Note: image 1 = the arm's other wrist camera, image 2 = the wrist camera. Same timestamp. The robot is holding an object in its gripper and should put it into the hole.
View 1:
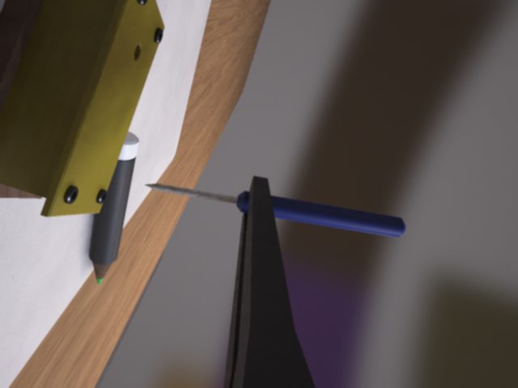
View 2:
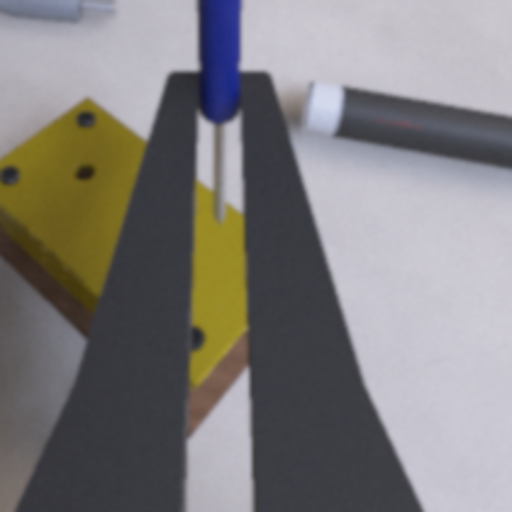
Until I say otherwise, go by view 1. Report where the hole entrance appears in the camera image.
(137, 52)

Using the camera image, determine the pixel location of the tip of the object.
(145, 184)

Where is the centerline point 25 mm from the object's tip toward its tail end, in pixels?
(235, 200)

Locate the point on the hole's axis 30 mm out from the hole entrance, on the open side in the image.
(244, 90)

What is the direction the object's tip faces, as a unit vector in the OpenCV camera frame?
[-0.98, -0.17, -0.13]

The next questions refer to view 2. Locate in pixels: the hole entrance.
(84, 171)

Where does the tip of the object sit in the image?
(219, 225)

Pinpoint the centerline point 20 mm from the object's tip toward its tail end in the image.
(219, 144)

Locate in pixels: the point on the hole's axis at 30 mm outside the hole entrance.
(74, 71)

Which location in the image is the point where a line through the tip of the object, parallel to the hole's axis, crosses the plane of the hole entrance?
(213, 260)

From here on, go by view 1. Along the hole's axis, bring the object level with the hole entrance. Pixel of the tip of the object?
(99, 170)

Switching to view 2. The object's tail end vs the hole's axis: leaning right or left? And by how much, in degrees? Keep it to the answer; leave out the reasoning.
4° left

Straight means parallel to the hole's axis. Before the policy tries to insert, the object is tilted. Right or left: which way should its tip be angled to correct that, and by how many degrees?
Left, 4 degrees

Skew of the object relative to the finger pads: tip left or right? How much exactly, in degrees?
0°

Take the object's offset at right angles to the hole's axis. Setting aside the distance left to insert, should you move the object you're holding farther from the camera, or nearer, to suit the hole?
Farther

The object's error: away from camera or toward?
Toward the camera.

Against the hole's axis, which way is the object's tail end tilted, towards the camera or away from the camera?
Away

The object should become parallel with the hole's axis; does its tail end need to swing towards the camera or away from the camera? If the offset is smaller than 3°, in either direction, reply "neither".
Towards

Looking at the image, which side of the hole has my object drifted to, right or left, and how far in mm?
Right, 25.9 mm

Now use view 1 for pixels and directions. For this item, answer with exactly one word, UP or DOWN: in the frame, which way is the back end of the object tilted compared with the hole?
UP

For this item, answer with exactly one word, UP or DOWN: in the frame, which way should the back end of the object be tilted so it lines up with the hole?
DOWN
